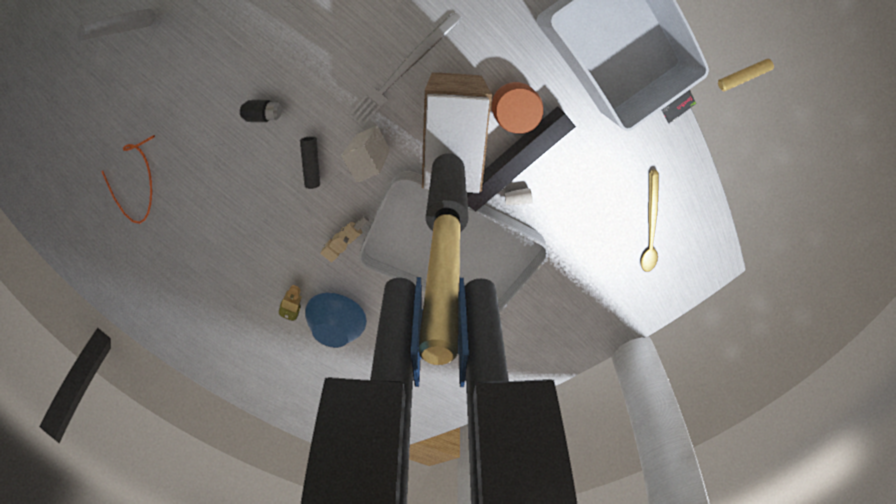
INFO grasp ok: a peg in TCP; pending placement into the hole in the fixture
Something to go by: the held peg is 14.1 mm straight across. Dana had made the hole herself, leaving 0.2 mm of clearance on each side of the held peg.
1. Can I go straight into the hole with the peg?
Yes. It's lined up and straight, so slide it straight in.
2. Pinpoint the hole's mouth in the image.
[446, 218]
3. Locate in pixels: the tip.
[446, 224]
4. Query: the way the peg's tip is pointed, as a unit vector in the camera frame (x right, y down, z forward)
[0.03, -0.57, 0.82]
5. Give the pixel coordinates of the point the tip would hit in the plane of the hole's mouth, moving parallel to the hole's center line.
[447, 218]
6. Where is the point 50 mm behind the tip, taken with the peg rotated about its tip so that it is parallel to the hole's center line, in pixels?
[445, 288]
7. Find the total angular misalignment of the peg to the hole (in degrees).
2°
